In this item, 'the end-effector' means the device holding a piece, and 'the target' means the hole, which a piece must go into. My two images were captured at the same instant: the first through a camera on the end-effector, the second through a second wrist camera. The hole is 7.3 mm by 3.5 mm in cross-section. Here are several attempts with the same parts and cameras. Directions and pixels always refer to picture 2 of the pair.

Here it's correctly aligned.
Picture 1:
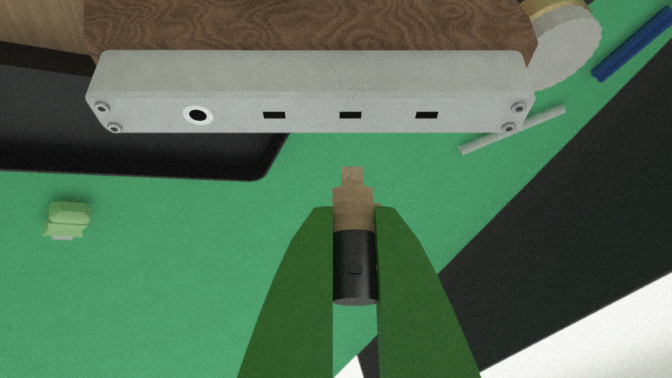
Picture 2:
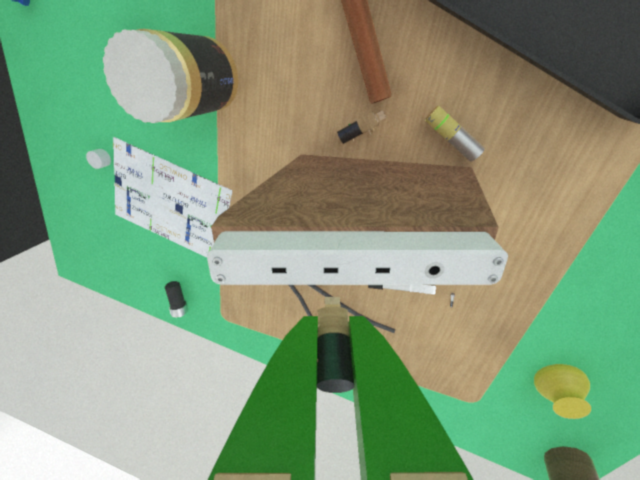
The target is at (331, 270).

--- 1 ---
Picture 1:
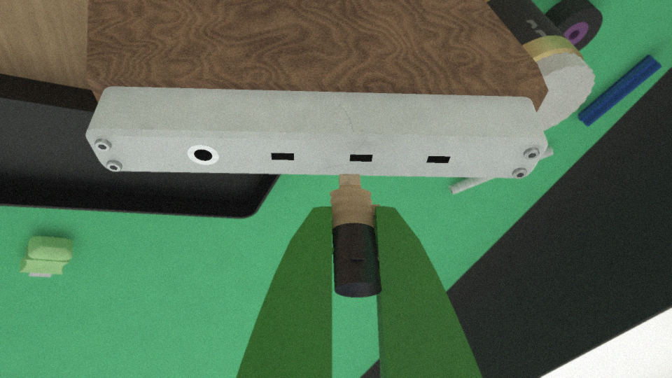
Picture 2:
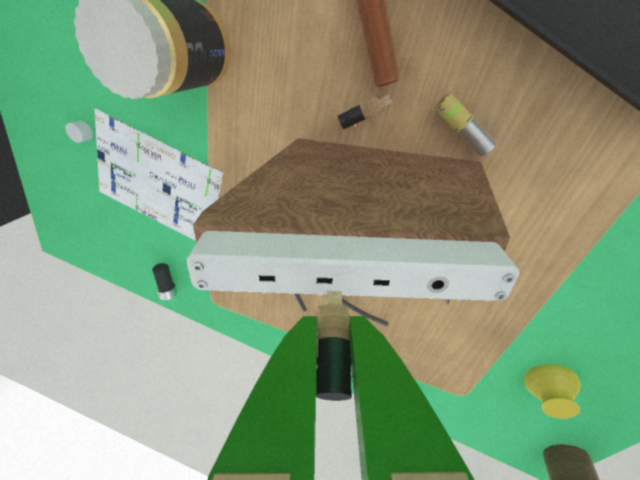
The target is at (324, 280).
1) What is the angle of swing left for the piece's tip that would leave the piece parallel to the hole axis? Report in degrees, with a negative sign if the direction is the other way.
+1
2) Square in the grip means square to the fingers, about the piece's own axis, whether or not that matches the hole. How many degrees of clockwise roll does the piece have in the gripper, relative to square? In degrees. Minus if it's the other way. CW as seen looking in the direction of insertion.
+3
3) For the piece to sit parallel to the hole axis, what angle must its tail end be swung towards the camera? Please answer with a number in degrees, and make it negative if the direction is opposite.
+10
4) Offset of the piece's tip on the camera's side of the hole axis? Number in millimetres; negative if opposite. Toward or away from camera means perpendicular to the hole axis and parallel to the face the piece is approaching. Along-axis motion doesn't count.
0
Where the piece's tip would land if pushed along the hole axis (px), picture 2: (333, 280)

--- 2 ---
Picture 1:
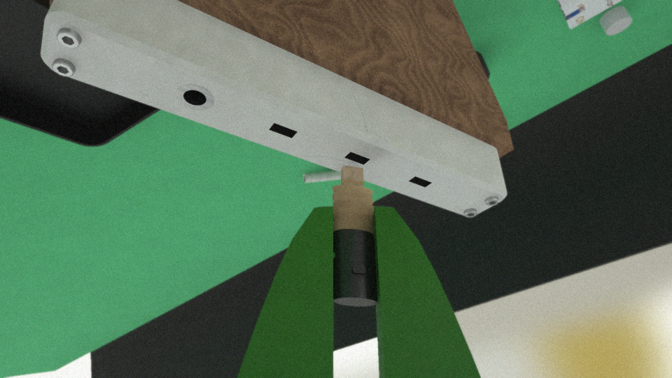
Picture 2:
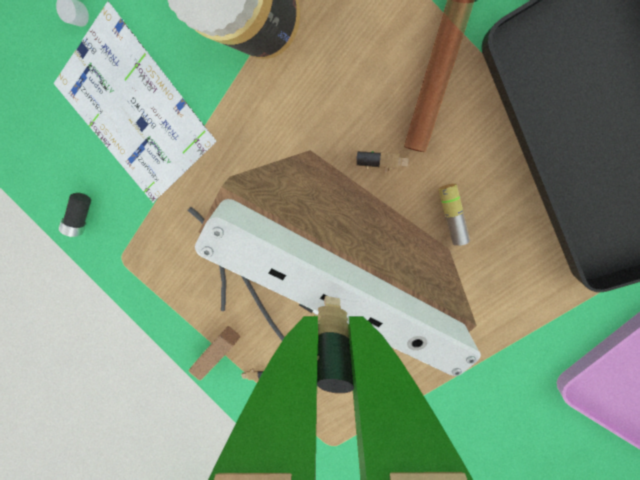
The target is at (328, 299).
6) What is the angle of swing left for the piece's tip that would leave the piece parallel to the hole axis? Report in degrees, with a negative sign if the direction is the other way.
0
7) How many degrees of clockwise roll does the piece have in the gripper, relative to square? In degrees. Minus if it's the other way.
+14
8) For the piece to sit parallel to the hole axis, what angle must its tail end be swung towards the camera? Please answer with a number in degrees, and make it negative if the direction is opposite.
0
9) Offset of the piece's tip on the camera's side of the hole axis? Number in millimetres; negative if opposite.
+2
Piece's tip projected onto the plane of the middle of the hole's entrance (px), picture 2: (332, 295)

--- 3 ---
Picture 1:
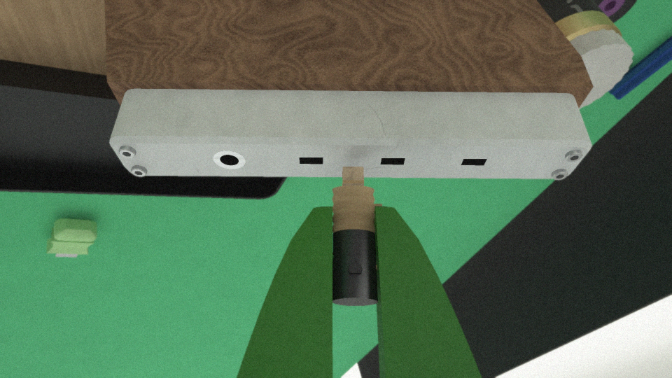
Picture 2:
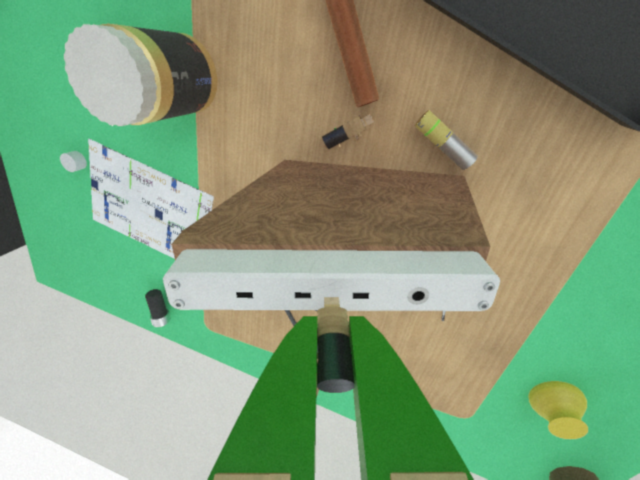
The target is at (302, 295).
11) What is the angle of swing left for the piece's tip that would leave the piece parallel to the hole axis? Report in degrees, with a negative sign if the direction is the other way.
0
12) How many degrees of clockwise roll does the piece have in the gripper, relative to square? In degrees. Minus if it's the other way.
0
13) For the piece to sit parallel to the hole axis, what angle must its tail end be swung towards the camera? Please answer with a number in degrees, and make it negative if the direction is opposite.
0
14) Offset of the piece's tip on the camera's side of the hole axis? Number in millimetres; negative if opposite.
0
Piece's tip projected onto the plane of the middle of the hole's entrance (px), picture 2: (331, 295)

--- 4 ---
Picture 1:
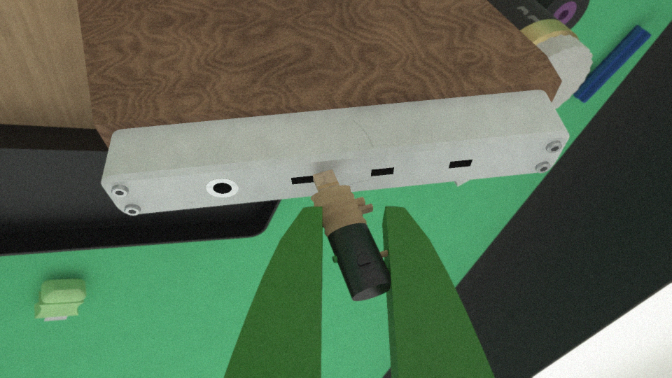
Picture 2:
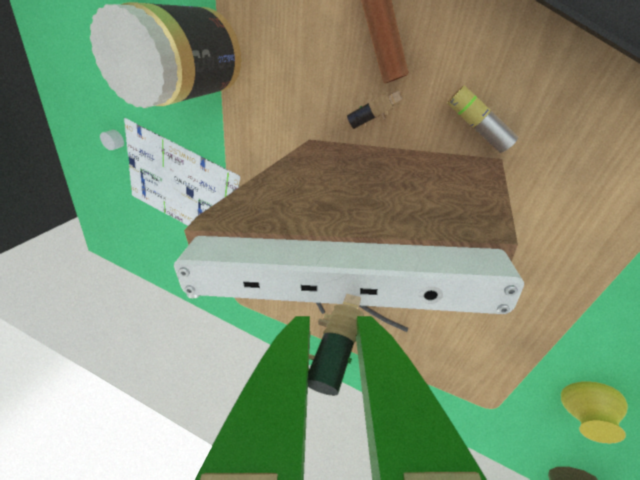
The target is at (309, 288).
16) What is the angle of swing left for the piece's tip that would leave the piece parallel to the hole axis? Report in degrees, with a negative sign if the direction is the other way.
+13
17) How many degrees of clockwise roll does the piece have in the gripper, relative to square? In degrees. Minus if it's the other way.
-1
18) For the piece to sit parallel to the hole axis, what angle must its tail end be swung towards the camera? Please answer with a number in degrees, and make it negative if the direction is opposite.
+3
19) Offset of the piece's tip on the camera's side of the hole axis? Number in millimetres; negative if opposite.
-1
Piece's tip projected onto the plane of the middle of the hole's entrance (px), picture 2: (353, 295)
